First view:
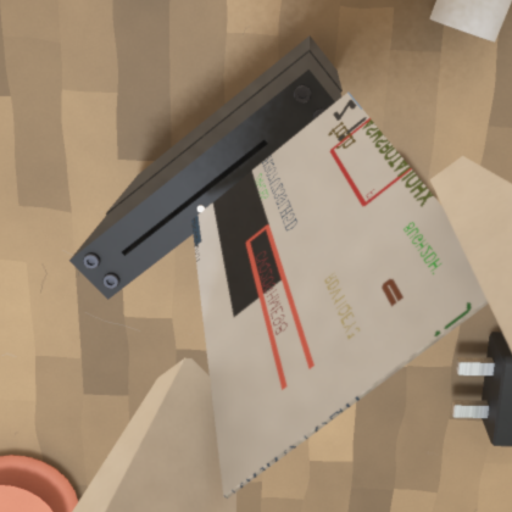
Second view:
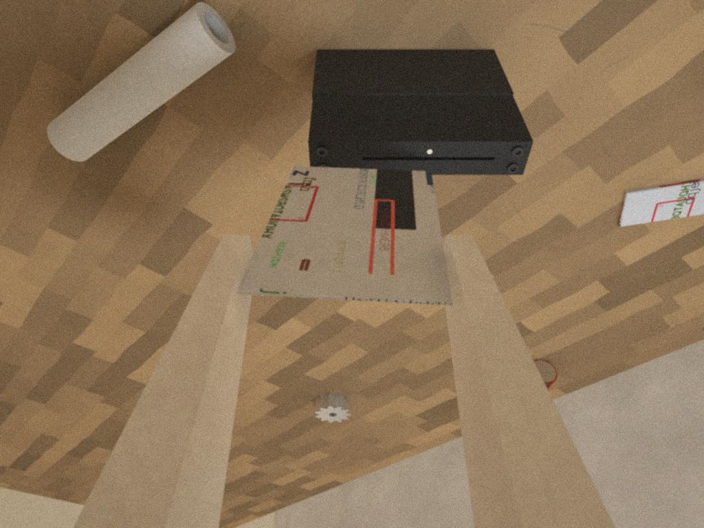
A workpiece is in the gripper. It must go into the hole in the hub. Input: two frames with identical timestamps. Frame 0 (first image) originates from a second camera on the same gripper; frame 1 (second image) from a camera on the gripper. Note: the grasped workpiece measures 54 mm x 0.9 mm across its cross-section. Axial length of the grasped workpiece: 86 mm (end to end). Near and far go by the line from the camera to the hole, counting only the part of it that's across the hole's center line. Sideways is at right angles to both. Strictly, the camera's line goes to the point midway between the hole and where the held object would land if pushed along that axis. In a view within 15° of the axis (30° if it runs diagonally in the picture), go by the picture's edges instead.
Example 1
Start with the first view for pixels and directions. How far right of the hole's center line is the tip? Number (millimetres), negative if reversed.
15.6
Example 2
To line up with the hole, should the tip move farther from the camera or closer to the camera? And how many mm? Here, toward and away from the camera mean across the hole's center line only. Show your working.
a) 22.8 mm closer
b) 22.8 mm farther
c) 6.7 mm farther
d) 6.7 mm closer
The first view: tip at (269, 157), hole at (192, 199)
The second view: tip at (362, 169), hole at (428, 158)
Let g be the gap along the axis, d the offset away from the first view's camera, and s the offset to the right in the first view
s ≈ 15.6 mm
In the first view it looks -18.6 mm out along the axis: 0.38 g + 0.92 d - 0.1 s = -18.6
In the second view it looks -1.2 mm out along the axis: 0.59 g - 0.21 d - 0.78 s = -1.2
Solving: g = 10.5 mm, d = -22.8 mm
So: b
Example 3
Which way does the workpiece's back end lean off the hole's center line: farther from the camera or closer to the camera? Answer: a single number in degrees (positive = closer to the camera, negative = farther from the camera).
-4
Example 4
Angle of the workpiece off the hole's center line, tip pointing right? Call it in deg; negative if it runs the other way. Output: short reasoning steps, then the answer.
Tip at (269, 157)
50 mm back along its center line: (310, 262)
If it were straight, that would be at (253, 230)
The difference has a component of 65.8 px right
At about 5.11 px/mm, that's 65.8 / 5.11 = 12.9 mm
Its back end leans asin(12.9 / 50) = 15° that way, so its tip points left
So: -15
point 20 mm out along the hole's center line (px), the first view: (179, 225)
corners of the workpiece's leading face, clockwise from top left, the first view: (195, 216), (344, 94), (346, 97), (197, 218)
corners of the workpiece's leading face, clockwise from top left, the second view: (298, 166), (427, 170), (427, 173), (298, 168)
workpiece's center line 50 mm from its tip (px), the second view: (353, 229)
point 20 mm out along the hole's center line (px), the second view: (434, 189)
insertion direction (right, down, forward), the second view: [0.00, -0.73, 0.68]
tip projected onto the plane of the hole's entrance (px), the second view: (362, 154)
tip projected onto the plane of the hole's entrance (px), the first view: (271, 147)
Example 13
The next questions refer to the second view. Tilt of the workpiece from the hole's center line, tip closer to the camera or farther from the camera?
farther
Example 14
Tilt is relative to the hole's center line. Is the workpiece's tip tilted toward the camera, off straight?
No.
